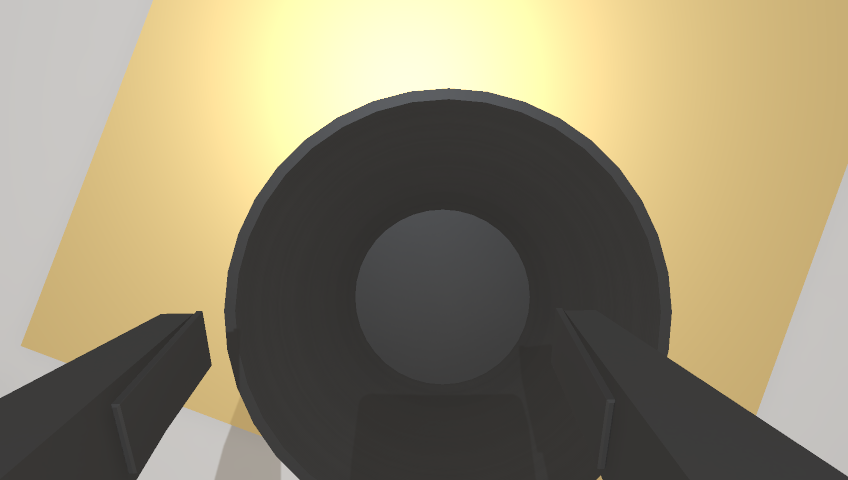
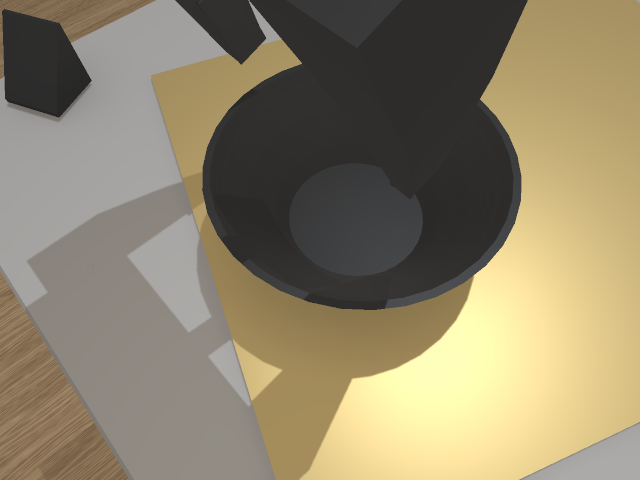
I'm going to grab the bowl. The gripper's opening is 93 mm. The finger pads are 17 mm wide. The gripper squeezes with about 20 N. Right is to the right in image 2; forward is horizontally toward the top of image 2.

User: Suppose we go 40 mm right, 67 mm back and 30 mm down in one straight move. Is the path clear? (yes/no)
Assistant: yes
